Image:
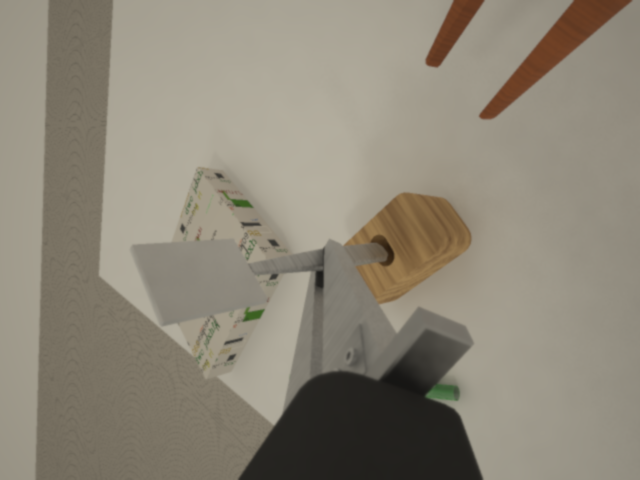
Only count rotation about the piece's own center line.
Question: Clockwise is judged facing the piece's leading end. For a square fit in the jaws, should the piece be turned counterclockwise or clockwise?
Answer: Clockwise
